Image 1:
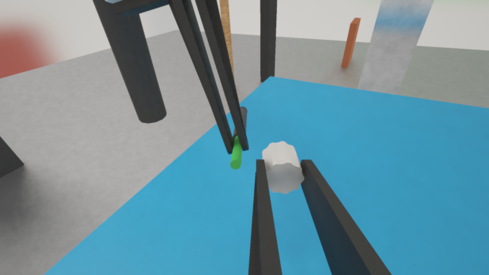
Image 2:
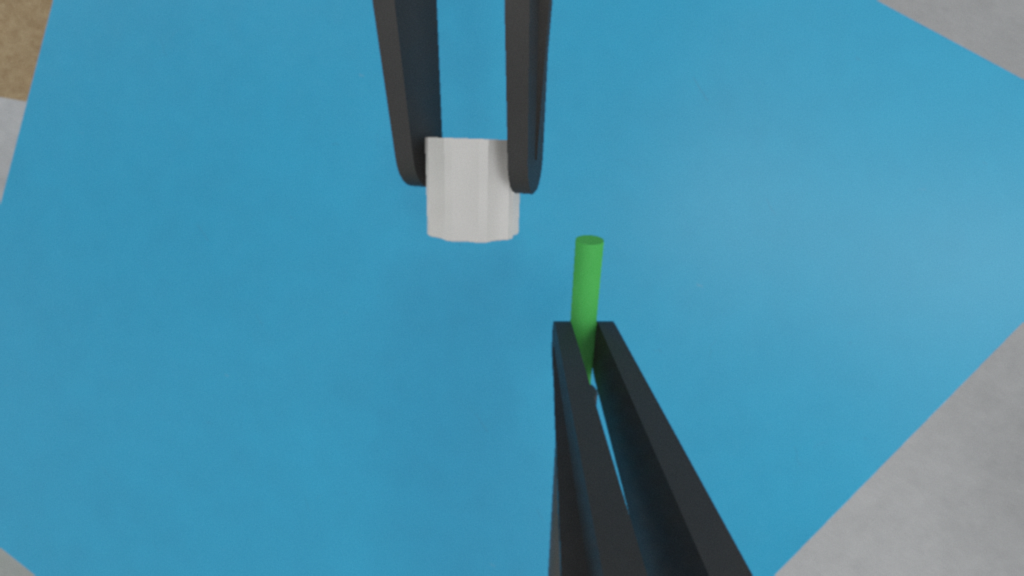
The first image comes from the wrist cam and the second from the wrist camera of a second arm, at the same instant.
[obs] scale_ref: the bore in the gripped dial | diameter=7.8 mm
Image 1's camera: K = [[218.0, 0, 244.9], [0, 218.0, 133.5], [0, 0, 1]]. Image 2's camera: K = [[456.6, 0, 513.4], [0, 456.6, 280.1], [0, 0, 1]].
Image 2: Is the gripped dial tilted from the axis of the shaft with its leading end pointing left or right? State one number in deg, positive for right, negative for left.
-1.4

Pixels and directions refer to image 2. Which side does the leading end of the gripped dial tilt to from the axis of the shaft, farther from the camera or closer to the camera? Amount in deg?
8.9° closer

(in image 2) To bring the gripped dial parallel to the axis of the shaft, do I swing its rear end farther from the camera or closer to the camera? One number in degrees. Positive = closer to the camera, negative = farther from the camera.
8.9

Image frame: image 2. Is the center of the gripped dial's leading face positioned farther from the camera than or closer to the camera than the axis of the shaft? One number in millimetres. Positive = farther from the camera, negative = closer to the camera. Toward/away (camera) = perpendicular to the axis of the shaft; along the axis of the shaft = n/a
-2

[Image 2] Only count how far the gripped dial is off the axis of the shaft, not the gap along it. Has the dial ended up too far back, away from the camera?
No

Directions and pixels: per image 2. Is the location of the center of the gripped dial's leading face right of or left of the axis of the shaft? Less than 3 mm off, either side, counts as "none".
left

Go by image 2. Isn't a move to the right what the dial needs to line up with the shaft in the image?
Yes

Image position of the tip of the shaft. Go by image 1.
(235, 164)

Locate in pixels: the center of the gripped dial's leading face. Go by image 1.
(278, 155)

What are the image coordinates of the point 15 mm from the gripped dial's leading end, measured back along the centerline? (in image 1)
(281, 169)

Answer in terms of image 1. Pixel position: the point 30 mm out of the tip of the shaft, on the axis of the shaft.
(232, 189)

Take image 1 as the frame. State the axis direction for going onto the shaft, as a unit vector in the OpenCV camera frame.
[0.02, -0.34, 0.94]

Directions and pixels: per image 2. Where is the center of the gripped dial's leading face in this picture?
(472, 233)

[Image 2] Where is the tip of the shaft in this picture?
(589, 239)

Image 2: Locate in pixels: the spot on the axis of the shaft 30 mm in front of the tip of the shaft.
(599, 119)

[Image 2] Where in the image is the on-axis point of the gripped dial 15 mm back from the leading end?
(473, 174)

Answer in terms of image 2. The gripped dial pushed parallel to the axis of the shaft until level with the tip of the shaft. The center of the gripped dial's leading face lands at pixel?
(473, 240)

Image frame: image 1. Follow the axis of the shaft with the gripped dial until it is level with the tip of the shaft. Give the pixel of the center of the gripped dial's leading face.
(278, 154)
